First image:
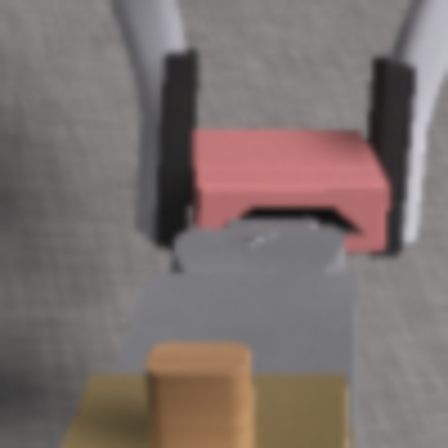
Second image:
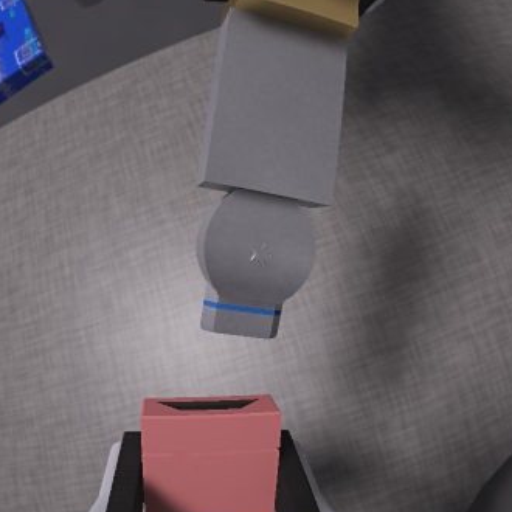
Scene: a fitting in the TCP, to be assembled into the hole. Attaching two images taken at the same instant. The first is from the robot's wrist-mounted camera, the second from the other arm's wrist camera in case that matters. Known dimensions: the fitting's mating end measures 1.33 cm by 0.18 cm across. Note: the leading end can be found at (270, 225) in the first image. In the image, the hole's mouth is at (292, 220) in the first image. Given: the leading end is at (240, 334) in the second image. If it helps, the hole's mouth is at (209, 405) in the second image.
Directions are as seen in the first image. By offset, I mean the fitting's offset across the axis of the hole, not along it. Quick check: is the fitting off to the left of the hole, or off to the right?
It's off to the left.
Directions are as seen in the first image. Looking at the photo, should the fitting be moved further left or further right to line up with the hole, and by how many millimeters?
Further right, 2.8 mm
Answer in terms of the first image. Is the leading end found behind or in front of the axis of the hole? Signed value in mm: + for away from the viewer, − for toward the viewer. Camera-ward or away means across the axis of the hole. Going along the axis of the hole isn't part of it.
-6.1
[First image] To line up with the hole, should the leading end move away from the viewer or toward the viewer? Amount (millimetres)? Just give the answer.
6.1 mm away
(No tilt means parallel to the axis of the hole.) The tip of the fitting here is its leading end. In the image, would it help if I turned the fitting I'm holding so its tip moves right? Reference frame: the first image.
No
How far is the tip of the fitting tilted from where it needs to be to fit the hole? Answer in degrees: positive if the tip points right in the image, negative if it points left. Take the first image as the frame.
+9°
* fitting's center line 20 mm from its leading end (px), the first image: (256, 299)
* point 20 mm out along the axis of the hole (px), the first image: (311, 286)
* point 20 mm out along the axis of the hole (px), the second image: (210, 295)
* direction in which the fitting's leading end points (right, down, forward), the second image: [-0.15, 0.98, 0.09]
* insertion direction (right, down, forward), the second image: [0.01, 0.99, 0.10]
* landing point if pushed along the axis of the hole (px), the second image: (238, 415)
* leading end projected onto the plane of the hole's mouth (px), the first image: (259, 183)
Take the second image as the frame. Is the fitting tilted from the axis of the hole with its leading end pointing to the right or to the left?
left
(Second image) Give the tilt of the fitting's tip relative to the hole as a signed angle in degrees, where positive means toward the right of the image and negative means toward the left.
-9°
